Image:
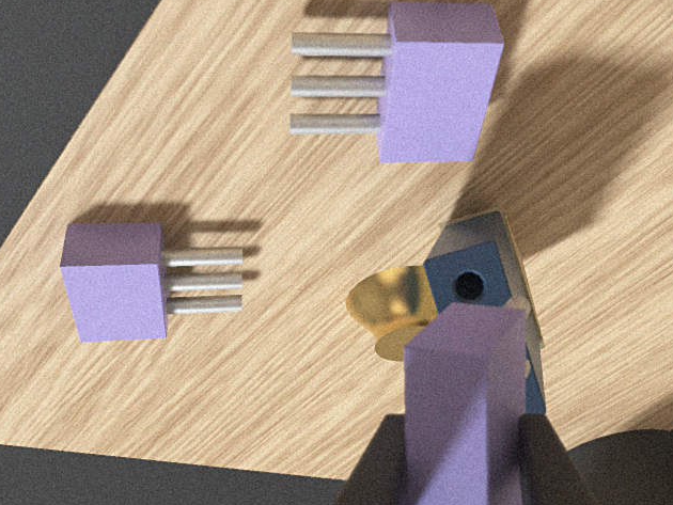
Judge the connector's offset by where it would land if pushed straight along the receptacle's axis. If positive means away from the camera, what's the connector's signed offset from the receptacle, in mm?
-1 mm
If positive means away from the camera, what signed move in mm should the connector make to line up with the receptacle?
+1 mm
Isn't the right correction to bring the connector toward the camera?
No
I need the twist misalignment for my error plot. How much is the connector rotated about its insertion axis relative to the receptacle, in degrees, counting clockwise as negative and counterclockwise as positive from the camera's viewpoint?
-17°
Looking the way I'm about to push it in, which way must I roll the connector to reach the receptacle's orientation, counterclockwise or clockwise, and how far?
Counterclockwise, 17°.
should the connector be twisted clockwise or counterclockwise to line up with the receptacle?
counterclockwise
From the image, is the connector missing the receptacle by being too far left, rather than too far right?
No
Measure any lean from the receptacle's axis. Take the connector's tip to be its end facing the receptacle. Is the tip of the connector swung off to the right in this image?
Yes.
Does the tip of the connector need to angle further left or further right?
Further left
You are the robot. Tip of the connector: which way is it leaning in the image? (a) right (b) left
a
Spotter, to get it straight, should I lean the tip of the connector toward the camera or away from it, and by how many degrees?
Away from the camera, 5°
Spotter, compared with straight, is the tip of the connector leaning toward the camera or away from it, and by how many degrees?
Toward the camera, 5°
